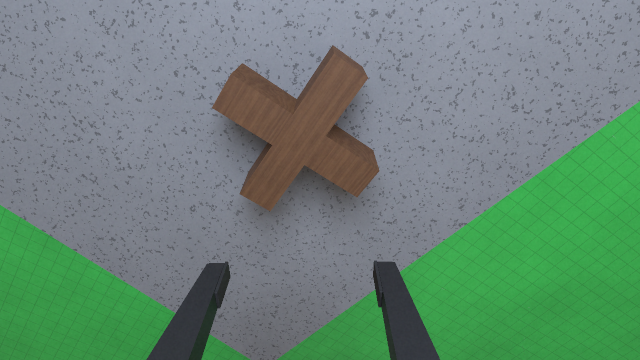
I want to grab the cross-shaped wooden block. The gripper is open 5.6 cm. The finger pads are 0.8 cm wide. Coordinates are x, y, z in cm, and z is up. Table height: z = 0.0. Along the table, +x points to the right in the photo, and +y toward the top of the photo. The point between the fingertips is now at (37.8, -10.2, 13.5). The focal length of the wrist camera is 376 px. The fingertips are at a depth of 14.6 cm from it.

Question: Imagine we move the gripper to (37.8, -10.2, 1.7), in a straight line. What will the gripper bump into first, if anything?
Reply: The cross-shaped wooden block

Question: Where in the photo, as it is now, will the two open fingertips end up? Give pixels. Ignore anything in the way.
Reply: (268, 150) and (352, 149)

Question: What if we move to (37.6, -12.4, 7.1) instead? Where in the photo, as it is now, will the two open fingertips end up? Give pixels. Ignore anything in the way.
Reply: (255, 223) and (354, 222)

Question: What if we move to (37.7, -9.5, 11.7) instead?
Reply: (235, 227) and (367, 226)
